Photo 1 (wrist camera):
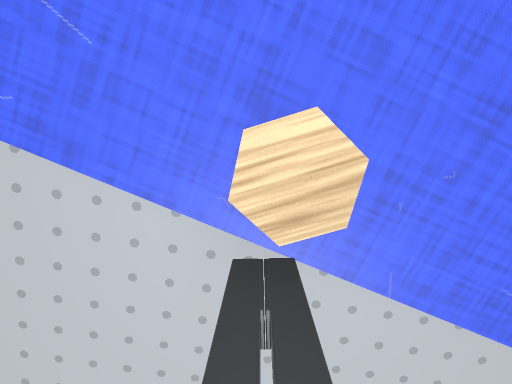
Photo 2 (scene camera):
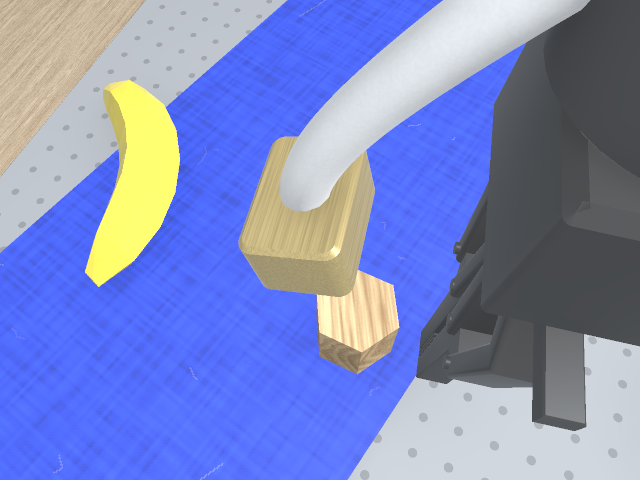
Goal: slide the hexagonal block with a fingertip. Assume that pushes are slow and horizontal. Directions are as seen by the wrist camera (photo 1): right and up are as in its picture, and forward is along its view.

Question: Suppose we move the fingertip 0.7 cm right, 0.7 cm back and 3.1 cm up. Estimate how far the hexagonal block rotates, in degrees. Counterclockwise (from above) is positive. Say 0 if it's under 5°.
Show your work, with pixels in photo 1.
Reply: The push goes from (263, 275) to (286, 187).
In photo 1, it goes mostly up.
The center of mass is at (290, 171).
The push's line passes through the center of mass.
Pushing up, through the center of mass, slides it with almost no turn.
Answer: 0
